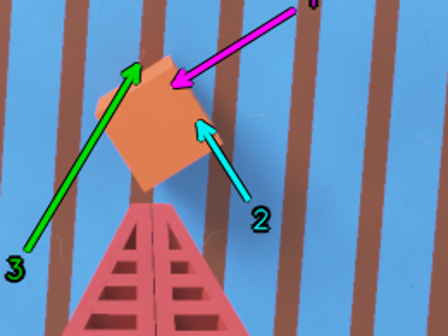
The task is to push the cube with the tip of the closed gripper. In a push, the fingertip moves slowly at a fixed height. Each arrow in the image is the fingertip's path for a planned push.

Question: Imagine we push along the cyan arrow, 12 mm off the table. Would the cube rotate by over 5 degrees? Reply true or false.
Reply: true
